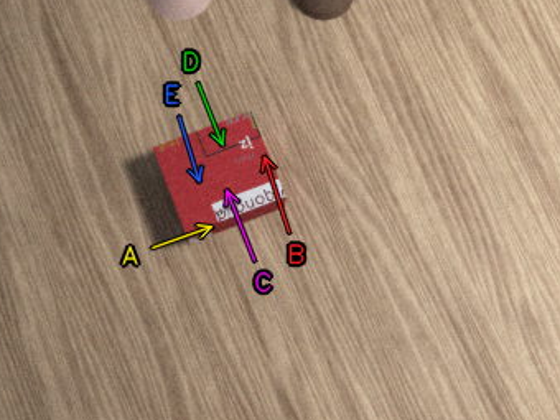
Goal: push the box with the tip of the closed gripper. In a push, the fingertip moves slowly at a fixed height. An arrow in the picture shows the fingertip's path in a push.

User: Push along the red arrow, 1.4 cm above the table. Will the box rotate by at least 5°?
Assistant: Yes
